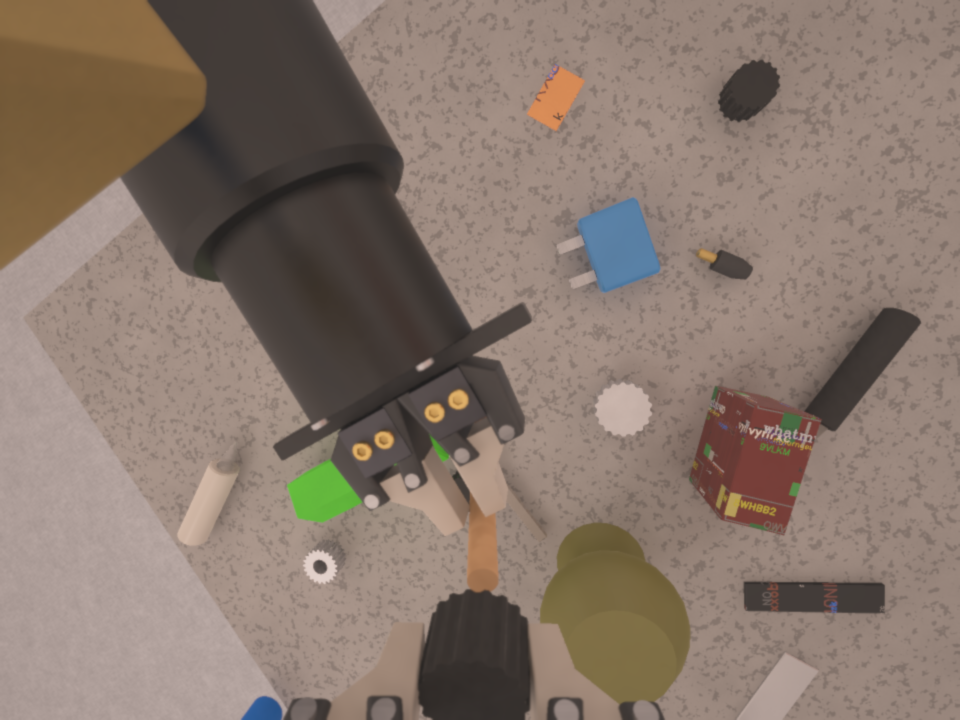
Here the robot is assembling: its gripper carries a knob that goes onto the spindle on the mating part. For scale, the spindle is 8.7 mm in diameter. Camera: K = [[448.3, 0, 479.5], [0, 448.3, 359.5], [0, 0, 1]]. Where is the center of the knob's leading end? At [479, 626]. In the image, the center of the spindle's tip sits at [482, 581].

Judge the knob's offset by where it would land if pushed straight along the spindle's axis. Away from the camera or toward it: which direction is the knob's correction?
Toward the camera.
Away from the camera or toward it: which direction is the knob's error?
Away from the camera.
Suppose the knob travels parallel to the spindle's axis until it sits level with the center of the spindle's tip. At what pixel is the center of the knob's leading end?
[479, 587]
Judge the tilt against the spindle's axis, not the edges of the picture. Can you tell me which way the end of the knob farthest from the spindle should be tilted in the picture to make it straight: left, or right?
Right
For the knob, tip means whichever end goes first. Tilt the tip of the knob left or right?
Left
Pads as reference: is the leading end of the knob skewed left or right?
Right
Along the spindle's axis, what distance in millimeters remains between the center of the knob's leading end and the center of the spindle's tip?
11.9 mm
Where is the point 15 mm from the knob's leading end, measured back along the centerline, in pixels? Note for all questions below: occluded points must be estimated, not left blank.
[473, 688]
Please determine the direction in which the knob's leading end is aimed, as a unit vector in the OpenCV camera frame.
[0.09, -0.34, 0.94]
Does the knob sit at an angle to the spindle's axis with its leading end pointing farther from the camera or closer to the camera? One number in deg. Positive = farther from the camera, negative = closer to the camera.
0
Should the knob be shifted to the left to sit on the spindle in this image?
No
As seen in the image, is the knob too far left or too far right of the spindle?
Too far left
